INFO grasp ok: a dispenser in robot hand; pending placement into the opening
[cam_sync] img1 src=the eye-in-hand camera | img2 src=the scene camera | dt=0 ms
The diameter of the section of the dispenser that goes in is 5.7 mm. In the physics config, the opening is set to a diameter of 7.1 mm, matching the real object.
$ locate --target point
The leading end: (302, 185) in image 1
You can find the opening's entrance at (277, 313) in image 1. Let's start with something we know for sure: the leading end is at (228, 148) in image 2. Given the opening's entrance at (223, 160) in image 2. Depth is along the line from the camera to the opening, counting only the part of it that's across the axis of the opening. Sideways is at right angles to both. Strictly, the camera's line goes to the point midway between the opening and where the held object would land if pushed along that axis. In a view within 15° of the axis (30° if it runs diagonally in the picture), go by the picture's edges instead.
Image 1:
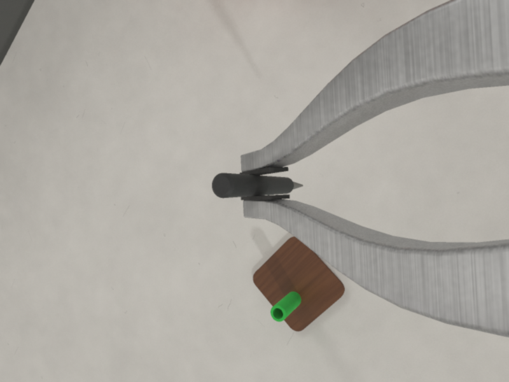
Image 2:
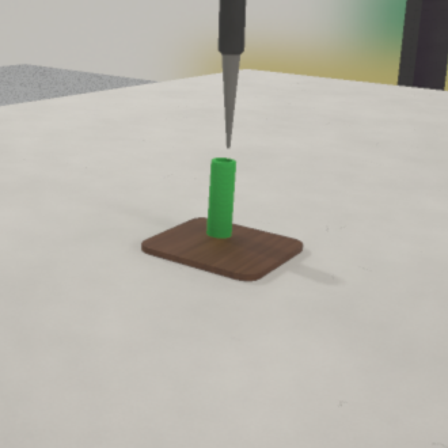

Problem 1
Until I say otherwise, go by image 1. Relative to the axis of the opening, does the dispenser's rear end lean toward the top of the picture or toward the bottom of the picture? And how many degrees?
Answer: down, 1°
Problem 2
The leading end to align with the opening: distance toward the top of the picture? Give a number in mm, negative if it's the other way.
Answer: -59.4
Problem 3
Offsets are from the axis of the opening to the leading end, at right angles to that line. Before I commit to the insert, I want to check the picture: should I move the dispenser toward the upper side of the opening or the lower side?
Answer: Move it toward the lower side in the picture.
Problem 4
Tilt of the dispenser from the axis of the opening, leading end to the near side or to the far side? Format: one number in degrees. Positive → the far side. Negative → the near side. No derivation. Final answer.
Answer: 2
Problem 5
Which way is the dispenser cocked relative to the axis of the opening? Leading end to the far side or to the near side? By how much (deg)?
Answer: far side, 2°
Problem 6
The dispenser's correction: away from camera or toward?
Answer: Away from the camera.
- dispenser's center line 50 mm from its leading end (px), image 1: (271, 185)
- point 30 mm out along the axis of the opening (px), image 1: (259, 330)
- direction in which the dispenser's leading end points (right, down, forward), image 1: [0.39, -0.01, 0.92]
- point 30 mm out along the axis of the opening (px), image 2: (228, 90)
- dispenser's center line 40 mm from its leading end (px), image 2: (232, 17)
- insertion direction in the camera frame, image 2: [-0.04, 0.98, 0.20]
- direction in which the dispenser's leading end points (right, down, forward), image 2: [0.00, 0.98, 0.21]
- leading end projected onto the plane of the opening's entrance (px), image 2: (223, 222)
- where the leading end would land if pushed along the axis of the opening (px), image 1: (313, 185)
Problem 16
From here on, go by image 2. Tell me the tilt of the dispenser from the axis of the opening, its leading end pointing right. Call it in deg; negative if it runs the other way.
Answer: 2
